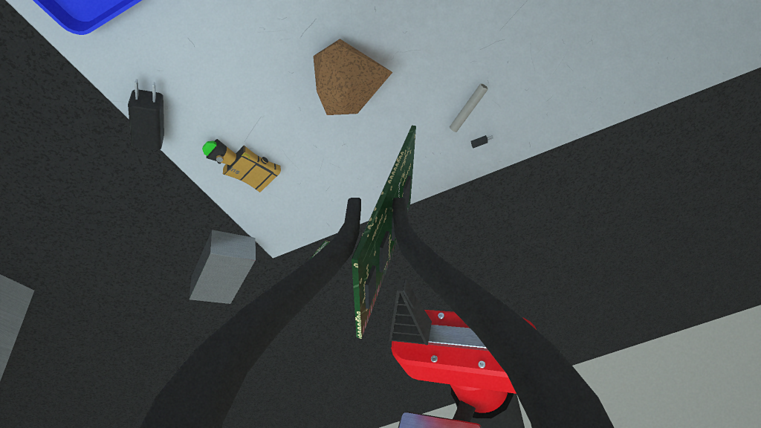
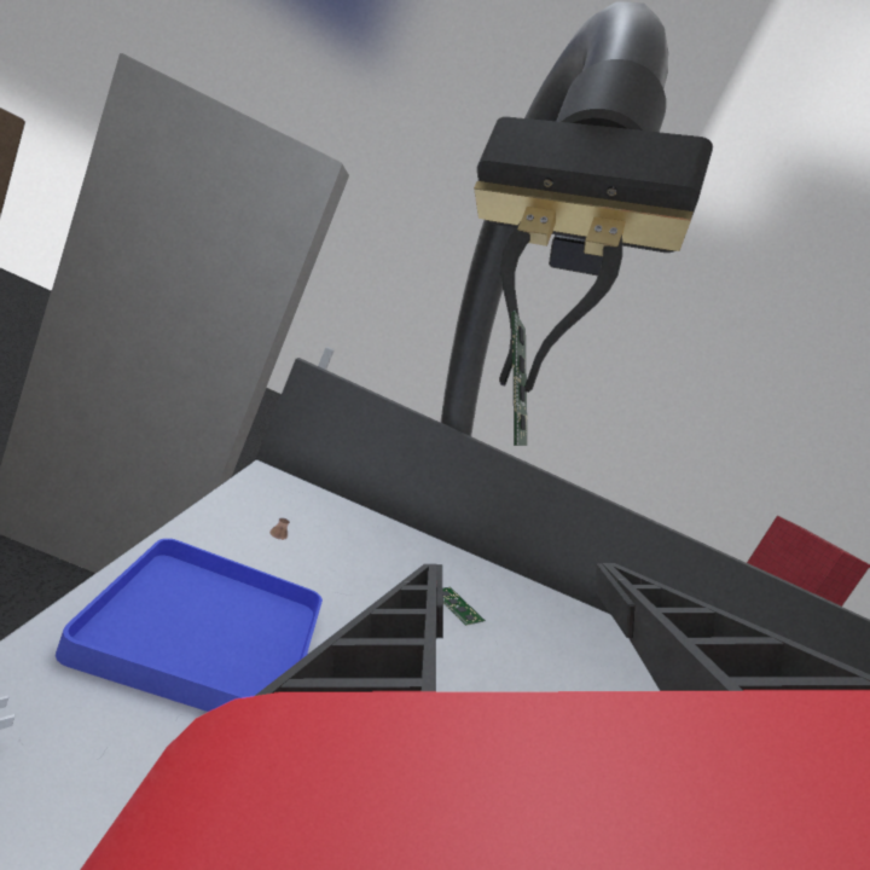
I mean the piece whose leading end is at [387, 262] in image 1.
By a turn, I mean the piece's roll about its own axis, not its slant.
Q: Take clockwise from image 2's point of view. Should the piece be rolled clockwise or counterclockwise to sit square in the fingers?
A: clockwise
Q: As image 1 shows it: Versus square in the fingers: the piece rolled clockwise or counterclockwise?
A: clockwise
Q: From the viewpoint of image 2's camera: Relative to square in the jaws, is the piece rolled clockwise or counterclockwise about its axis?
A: counterclockwise
